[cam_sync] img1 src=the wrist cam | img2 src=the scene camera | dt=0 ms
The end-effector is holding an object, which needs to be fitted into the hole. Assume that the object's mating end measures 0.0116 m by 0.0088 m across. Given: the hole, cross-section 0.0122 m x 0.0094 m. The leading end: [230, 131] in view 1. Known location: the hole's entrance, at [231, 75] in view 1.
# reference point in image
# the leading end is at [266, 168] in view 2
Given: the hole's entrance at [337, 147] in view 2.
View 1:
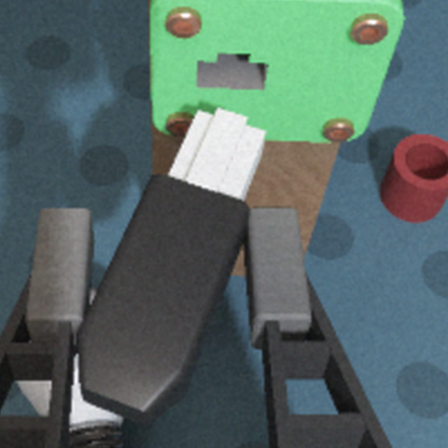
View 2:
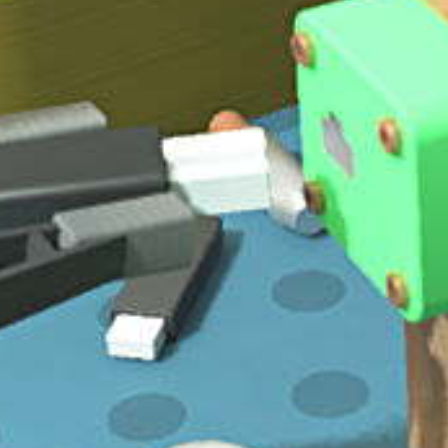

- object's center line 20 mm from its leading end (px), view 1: [189, 230]
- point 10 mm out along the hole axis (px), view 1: [231, 121]
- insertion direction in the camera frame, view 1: [0.04, -0.84, 0.54]
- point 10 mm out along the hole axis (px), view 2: [278, 164]
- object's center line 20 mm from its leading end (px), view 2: [135, 183]
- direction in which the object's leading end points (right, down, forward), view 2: [0.99, -0.11, 0.11]
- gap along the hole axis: 12 mm
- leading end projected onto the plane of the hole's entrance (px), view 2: [337, 147]
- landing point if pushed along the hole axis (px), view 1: [230, 76]
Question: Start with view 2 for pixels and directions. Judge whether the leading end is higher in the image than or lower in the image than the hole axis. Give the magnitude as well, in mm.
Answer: 0 mm
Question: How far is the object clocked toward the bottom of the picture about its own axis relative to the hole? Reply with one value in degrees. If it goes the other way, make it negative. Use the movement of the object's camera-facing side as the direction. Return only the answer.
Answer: 0
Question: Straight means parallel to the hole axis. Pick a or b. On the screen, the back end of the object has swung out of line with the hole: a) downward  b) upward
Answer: b
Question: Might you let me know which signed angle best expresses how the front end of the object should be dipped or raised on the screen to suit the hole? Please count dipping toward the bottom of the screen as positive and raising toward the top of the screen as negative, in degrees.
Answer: -10°
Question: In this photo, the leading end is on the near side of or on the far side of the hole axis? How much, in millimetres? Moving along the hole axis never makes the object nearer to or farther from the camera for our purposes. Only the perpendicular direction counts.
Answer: 0 mm
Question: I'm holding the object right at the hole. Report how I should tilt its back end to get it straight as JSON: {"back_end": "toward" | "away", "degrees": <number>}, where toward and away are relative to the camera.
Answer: {"back_end": "toward", "degrees": 16}
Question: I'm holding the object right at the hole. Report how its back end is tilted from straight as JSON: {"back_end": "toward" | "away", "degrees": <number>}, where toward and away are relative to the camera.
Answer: {"back_end": "away", "degrees": 16}
